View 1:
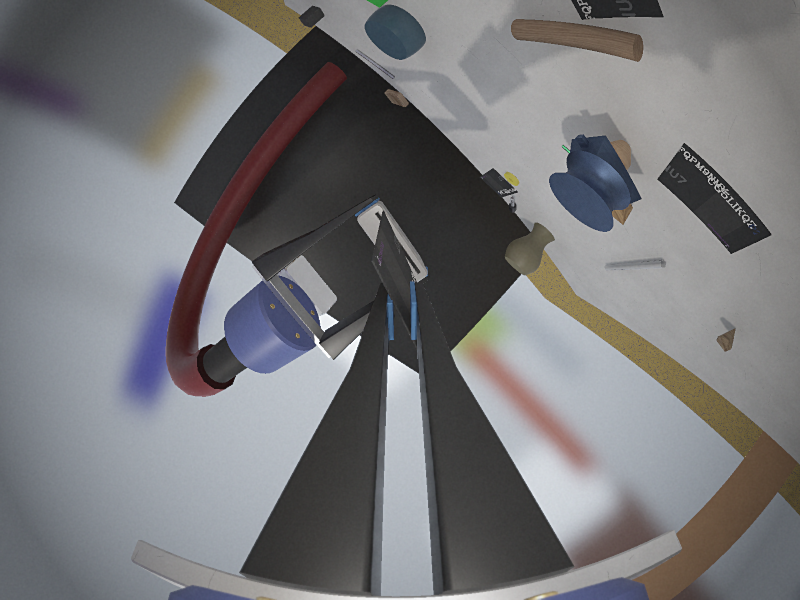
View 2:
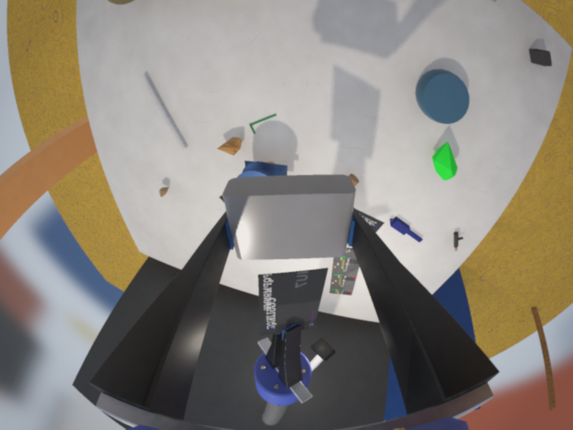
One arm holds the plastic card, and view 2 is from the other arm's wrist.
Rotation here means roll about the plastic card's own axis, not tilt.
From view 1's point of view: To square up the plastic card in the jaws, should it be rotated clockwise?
Yes

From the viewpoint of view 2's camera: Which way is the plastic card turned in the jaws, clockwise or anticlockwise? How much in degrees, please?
Clockwise, 22°

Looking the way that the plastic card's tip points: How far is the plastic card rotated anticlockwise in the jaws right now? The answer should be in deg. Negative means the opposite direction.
22

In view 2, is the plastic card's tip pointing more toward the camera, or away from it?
Toward

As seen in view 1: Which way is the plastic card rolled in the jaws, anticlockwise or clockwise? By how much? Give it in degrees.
Anticlockwise, 22°
